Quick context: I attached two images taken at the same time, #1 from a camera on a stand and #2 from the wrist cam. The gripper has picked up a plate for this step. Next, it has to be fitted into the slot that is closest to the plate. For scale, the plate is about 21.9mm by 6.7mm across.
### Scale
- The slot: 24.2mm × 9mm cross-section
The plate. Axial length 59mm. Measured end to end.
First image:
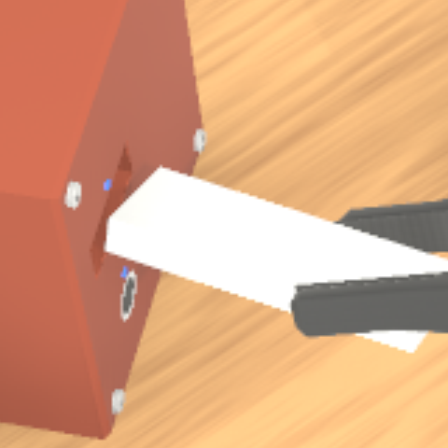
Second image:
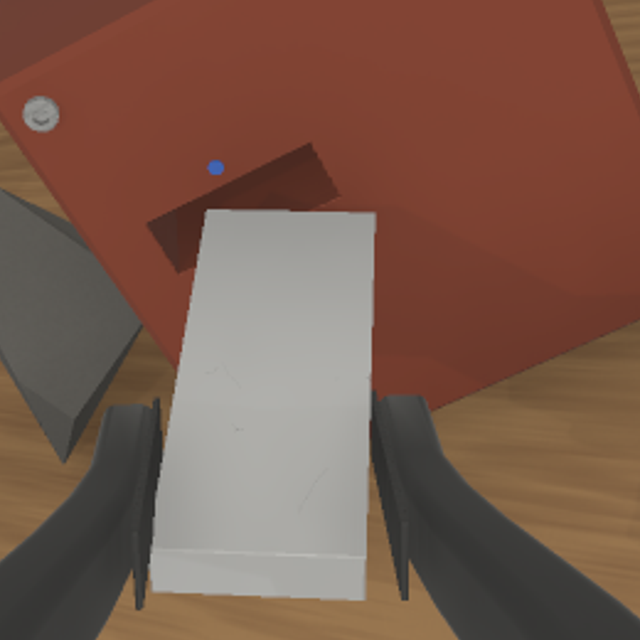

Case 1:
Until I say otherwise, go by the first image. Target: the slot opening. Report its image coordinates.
[111, 210]
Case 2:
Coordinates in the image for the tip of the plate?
[132, 207]
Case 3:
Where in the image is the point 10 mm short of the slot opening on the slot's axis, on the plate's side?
[166, 218]
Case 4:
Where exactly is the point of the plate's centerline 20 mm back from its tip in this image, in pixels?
[234, 241]
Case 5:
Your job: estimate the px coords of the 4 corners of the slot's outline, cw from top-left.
[126, 141], [132, 171], [96, 279], [90, 250]
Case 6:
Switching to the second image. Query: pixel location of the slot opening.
[242, 210]
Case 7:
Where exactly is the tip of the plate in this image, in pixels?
[291, 231]
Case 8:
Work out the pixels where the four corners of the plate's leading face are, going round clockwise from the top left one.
[206, 208], [375, 211], [374, 253], [209, 249]
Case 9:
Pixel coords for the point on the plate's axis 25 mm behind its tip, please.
[278, 355]
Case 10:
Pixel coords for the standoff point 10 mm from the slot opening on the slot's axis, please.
[247, 250]
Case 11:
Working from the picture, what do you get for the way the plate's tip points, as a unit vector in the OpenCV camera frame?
[0.08, -0.65, 0.76]
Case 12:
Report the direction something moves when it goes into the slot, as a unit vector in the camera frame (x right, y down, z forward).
[-0.07, -0.57, 0.82]
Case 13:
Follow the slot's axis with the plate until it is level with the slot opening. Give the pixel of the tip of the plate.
[289, 223]
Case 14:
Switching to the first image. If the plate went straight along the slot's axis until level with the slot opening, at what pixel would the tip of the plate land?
[121, 206]
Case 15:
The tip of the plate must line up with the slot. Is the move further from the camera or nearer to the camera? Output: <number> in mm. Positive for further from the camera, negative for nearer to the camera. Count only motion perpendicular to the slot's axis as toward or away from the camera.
-6.5
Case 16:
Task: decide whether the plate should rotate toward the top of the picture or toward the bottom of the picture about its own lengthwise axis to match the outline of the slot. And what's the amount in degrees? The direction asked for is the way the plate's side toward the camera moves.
25.8° down
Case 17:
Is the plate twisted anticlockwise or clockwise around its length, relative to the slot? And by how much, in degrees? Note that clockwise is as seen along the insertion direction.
25.8° clockwise
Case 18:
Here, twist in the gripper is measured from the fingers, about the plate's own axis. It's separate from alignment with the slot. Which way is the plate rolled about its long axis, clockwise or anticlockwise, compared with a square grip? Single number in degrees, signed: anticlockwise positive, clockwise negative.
0.0
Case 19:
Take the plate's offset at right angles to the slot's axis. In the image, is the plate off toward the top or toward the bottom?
Top
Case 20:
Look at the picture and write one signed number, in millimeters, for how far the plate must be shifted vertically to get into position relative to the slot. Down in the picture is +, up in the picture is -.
+1.0 mm
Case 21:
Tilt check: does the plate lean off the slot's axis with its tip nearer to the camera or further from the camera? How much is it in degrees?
4.8° further
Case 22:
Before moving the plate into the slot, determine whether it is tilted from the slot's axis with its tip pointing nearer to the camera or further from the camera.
Further
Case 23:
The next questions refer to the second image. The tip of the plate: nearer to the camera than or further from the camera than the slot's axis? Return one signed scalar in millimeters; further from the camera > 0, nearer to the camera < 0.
+3.0
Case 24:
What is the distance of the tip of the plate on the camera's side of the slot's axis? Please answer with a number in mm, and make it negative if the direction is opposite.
-3.0
